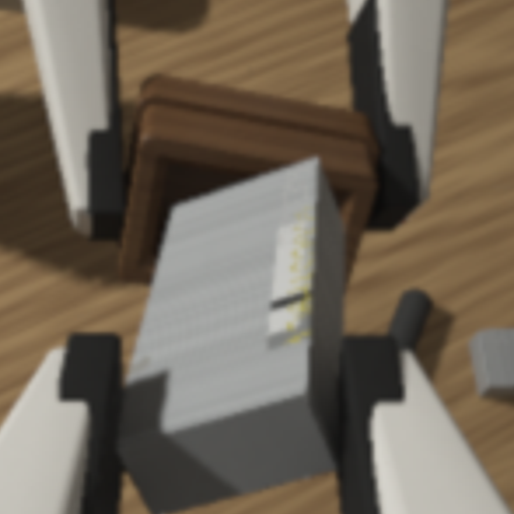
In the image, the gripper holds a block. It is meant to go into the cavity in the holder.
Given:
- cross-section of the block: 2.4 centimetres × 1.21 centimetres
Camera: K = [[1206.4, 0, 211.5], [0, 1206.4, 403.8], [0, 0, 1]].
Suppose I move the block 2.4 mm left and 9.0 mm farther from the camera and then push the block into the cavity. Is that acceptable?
Not yet. Swing the block's back end 4° right, pivoting on its tip. Roll it 33° clockwise, as seen from its back end. Then make that move, and push it straight in.
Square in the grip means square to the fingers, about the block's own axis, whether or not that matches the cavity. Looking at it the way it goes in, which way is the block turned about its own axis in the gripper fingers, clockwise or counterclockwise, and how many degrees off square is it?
22° counterclockwise
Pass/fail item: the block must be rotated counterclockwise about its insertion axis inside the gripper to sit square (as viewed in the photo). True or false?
False
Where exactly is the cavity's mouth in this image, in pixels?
(244, 231)
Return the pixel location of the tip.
(258, 214)
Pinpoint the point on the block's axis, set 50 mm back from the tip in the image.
(235, 389)
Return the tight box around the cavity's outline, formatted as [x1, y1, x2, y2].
[150, 167, 342, 290]
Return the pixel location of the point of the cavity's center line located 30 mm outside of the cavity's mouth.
(245, 323)
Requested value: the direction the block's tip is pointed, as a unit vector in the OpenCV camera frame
[0.09, -0.56, 0.82]
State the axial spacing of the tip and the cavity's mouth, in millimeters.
11.9 mm
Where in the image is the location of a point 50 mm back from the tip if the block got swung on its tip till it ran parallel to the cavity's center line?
(265, 395)
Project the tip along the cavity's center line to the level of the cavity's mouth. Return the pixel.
(257, 182)
